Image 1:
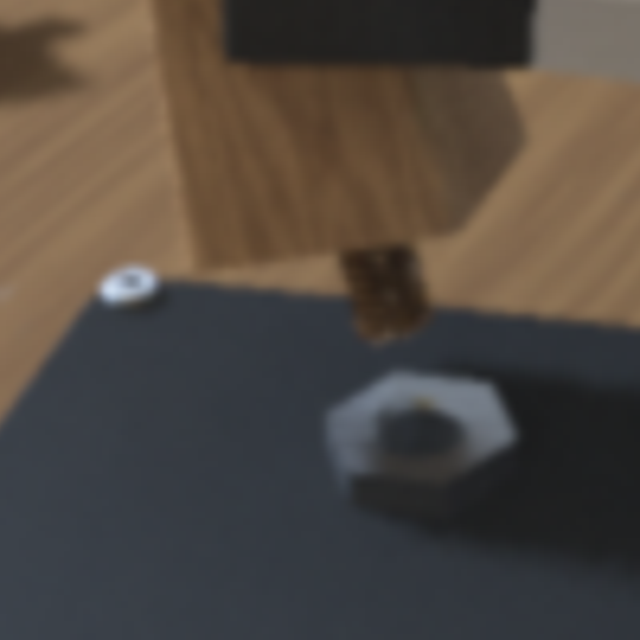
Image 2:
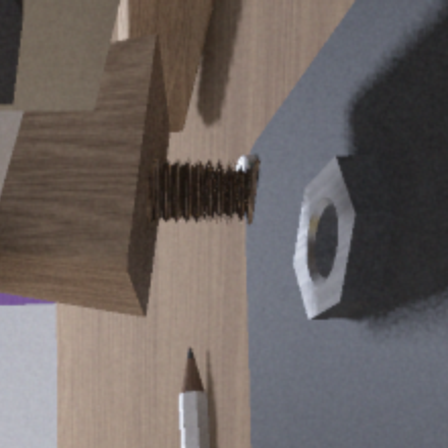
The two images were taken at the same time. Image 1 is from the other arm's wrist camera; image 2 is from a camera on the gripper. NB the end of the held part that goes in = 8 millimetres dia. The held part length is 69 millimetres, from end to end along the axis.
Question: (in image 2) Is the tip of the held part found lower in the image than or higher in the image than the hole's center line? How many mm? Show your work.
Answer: Tip at (256, 192), hole at (321, 241)
Gap along the axis ≈ 6.1 mm
Pushed straight in, it lands at (307, 190)
Its miss has a component of 52.4 px up in the image
Scale that way ≈ 8.69 px/mm
Offset = 52.4 / 8.69 = 6.0 mm
Final answer: Higher, 6.0 mm
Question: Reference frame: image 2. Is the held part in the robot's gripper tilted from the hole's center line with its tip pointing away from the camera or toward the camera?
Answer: Toward
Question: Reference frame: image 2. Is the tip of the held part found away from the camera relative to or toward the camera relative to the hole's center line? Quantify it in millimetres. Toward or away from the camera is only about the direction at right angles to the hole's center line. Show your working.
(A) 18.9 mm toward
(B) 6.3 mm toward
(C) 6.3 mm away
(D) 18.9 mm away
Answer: Image 2: tip at (256, 192), hole at (321, 241)
Image 1: tip at (397, 325), hole at (419, 426)
Let g be the gap along the axis, d the offset away from image 2's camera, and s the offset downward in image 2
s ≈ -6.0 mm
In image 2 it looks 7.8 mm out along the axis: 0.94 g + 0.34 d + 0.01 s = 7.8
In image 1 it looks -1.6 mm across the axis (right is positive): -0.81 d - 0.58 s = -1.6
Solving: g = 6.1 mm, d = 6.3 mm
Final answer: C
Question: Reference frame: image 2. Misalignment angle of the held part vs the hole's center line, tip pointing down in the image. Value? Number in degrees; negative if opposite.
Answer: 4
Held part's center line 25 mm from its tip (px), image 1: (331, 83)
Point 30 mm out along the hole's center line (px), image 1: (402, 148)
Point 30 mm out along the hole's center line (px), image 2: (66, 251)
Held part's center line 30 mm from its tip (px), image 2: (21, 189)
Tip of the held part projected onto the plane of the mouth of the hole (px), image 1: (400, 377)
